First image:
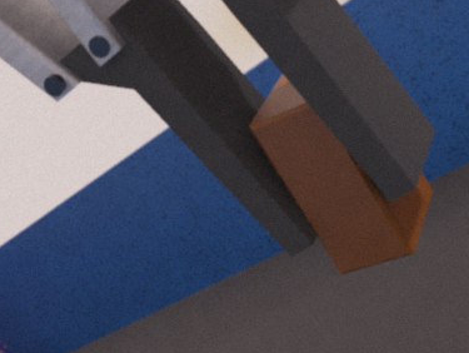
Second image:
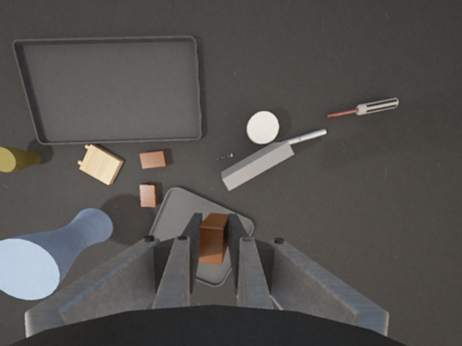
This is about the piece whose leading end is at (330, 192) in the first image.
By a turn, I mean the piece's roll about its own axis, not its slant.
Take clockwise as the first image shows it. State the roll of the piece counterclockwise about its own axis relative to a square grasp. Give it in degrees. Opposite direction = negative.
-11
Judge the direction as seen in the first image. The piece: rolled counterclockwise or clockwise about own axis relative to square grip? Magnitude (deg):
clockwise, 11°
